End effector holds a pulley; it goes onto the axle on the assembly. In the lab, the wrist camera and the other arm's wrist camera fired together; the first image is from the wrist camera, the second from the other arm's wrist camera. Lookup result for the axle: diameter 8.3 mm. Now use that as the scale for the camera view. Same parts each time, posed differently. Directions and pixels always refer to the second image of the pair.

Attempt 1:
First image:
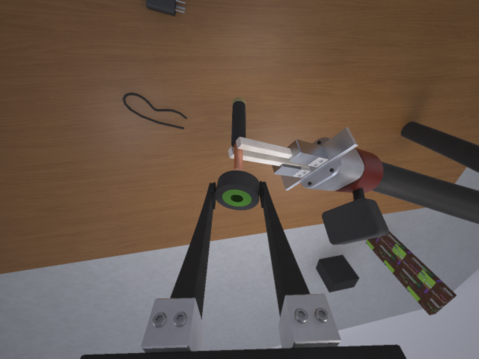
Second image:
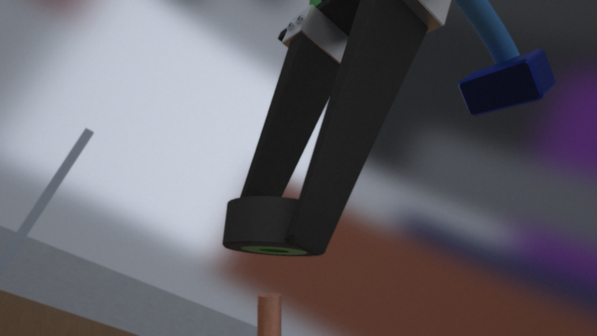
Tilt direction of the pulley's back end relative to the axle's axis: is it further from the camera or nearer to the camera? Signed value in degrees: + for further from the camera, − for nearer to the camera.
10
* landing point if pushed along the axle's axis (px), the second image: (273, 294)

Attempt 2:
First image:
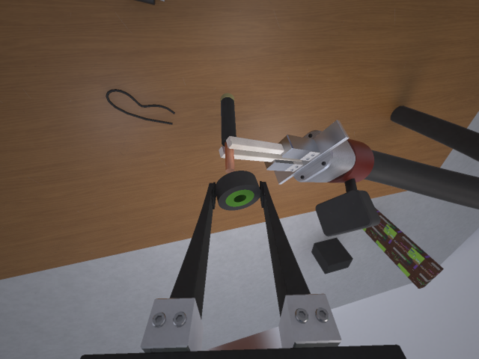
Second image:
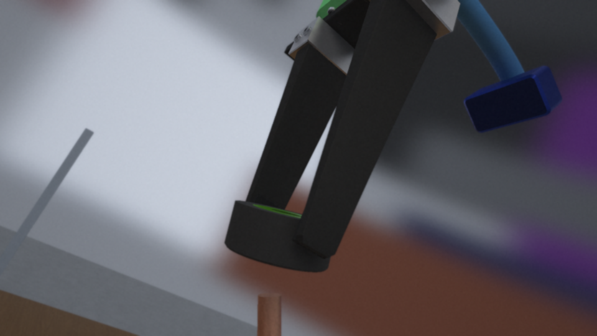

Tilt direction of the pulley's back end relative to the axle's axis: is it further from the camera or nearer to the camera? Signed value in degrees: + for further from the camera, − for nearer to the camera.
-6
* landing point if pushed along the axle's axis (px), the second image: (275, 296)

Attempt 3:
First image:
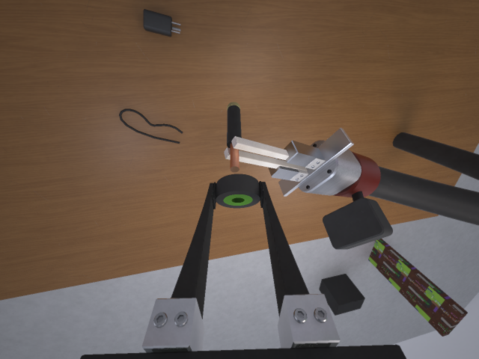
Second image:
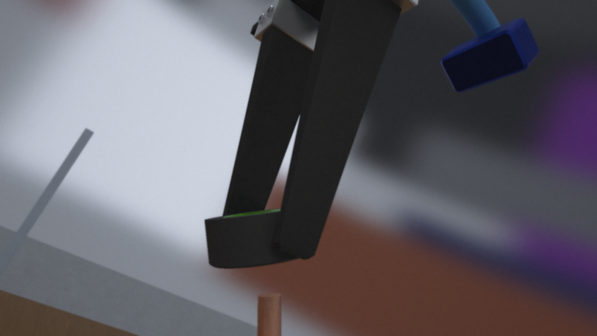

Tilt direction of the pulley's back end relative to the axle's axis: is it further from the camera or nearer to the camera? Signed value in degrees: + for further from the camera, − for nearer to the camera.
-4
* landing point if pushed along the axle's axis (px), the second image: (262, 297)

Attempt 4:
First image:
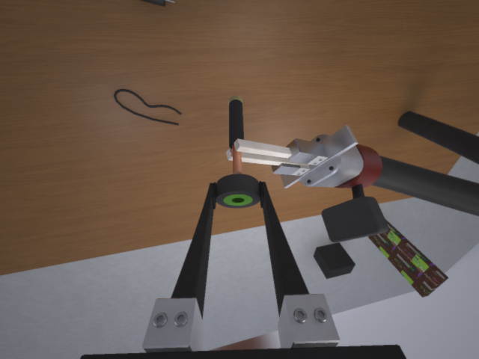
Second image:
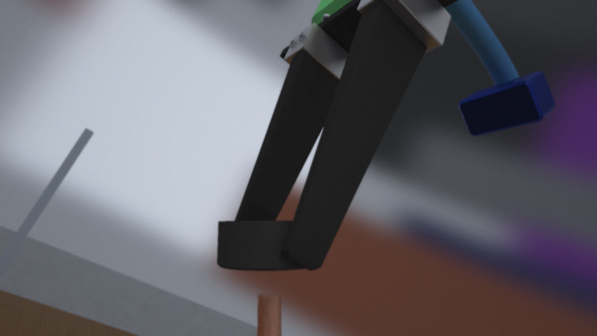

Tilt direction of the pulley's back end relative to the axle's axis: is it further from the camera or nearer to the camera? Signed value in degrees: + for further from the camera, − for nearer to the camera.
0
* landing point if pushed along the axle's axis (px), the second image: (269, 295)
